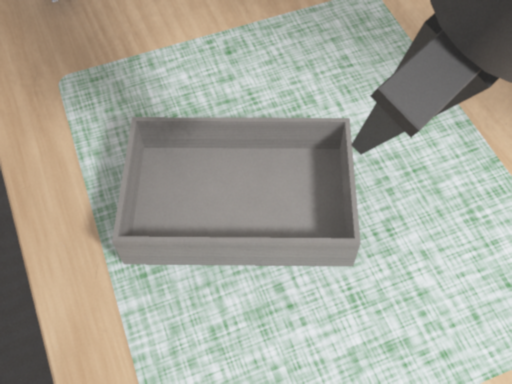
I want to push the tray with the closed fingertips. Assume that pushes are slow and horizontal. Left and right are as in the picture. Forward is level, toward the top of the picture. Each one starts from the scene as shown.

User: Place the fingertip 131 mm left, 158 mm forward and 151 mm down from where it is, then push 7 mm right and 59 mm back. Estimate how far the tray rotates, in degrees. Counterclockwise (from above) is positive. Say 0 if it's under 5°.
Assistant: 16

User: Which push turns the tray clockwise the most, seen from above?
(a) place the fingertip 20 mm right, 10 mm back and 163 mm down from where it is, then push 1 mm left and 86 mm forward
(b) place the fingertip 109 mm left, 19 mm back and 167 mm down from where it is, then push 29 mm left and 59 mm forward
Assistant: (b)

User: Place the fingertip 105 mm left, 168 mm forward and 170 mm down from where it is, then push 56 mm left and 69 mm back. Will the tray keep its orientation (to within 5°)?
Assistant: No

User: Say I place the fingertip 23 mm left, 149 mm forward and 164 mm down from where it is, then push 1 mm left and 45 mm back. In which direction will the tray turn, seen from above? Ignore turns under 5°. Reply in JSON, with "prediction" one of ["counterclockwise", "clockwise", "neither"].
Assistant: {"prediction": "clockwise"}

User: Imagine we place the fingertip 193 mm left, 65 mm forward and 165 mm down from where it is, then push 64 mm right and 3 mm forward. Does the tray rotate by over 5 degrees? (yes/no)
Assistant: no

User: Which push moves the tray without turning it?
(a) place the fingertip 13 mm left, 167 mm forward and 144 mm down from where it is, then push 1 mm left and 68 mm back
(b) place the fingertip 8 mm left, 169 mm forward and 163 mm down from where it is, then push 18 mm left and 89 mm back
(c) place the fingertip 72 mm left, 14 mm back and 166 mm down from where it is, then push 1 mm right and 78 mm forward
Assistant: (c)

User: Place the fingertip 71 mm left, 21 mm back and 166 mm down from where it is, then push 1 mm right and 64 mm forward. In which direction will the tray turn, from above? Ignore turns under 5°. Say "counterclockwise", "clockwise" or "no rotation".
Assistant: no rotation

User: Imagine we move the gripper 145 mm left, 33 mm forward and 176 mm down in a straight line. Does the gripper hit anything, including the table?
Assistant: Yes

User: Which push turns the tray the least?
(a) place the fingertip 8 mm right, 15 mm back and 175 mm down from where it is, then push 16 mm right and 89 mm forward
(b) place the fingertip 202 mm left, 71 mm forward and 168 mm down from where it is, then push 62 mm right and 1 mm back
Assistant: (b)

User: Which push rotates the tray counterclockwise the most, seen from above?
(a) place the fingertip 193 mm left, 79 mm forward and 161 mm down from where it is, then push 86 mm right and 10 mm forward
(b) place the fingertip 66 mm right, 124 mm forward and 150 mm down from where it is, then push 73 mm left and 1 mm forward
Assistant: (b)
